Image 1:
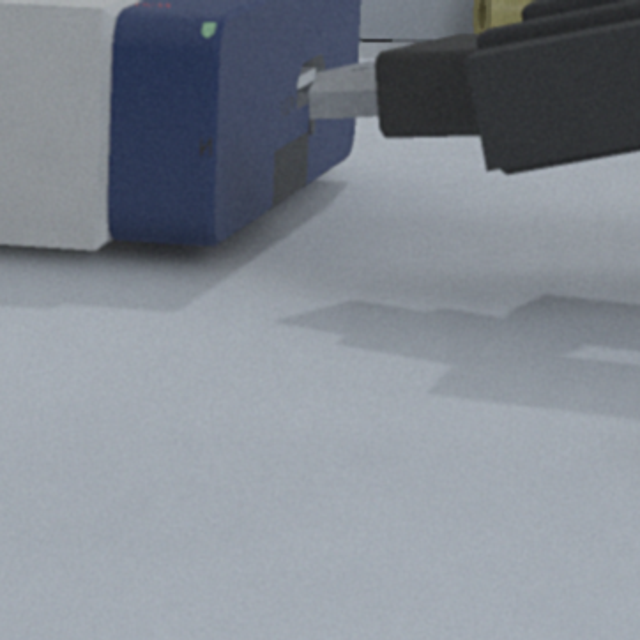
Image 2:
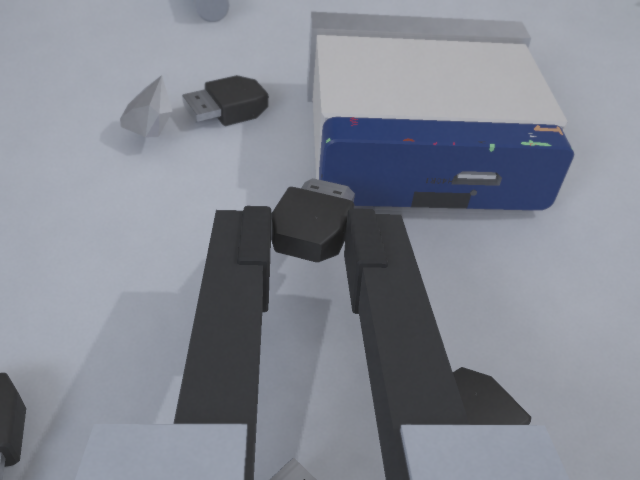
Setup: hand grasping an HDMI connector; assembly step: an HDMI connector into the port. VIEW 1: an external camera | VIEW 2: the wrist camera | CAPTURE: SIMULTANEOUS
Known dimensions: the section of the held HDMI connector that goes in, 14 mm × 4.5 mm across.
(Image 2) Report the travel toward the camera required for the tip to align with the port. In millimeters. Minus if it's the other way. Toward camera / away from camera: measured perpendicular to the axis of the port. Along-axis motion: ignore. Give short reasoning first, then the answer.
Image 2: tip at [329, 188], port at [477, 178]
Image 1: tip at [342, 88], port at [311, 79]
Let g be the gap along the axis, d the offset away from image 2's camera, and s the offset to the right in image 2
s ≈ -40.8 mm
In image 2 it looks -9.9 mm out along the axis: 0.67 g + 0.73 d + 0.12 s = -9.9
In image 1 it looks 3.2 mm out along the axis: 0.98 g + 0.09 d + 0.19 s = 3.2
Solving: g = 12.9 mm, d = -18.7 mm
Answer: -18.7
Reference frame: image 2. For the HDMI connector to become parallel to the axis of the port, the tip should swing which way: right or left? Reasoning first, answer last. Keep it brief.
Tip at [329, 188]
20 mm back along its center line: [307, 230]
If it were straight, that would be at [333, 241]
The difference has a component of 22.0 px left
At about 4.04 px/mm, that's 22.0 / 4.04 = 5.4 mm
Its back end leans asin(5.4 / 20) = 16° that way, so its tip points right
Answer: left
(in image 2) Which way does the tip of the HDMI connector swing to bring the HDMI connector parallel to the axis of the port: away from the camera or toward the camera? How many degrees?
toward, 13°
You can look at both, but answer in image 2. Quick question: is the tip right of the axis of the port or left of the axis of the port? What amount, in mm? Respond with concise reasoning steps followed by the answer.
Tip at [329, 188], port at [477, 178]
Gap along the axis ≈ 12.9 mm
Pushed straight in, it lands at [327, 159]
Its miss has a component of 143.1 px left
Scale that way ≈ 3.51 px/mm
Offset = 143.1 / 3.51 = 40.8 mm
Answer: left, 40.8 mm
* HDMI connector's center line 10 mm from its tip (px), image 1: [426, 85]
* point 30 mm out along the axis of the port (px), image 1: [575, 94]
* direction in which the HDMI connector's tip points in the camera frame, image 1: [-0.79, -0.05, 0.62]
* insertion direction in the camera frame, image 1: [-0.95, -0.10, 0.31]
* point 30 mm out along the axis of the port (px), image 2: [501, 251]
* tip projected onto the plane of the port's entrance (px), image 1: [220, 81]
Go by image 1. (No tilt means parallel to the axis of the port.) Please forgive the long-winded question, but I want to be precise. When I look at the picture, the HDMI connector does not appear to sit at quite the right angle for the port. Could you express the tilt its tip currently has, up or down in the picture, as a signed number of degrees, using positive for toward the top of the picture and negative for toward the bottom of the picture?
-4°
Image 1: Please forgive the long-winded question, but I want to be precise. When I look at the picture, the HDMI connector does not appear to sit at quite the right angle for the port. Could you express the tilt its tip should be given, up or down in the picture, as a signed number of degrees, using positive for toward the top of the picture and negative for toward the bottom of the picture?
+4°
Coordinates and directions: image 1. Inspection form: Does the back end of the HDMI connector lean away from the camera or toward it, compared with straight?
The back end leans 20° toward the camera.
